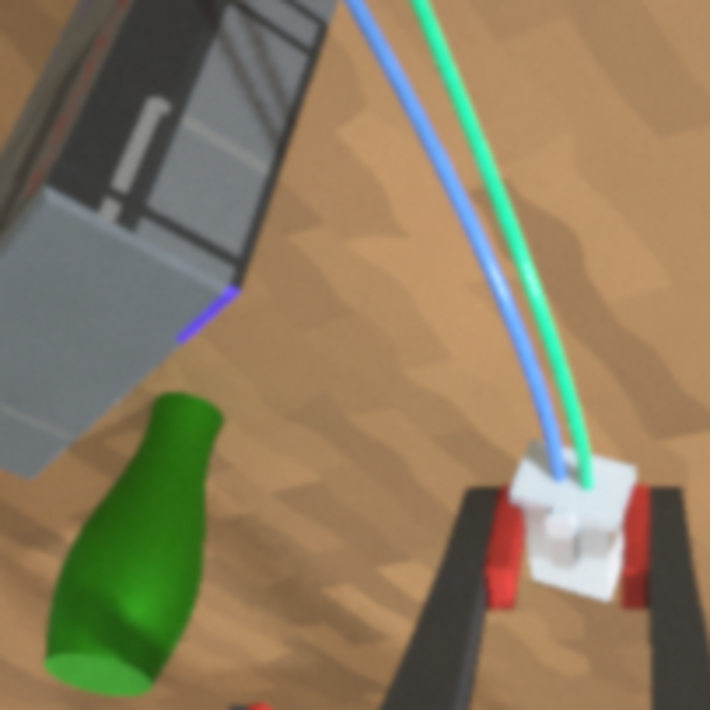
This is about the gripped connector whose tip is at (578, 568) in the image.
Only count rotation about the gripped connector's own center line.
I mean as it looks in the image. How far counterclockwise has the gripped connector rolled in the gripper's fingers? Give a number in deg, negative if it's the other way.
-17
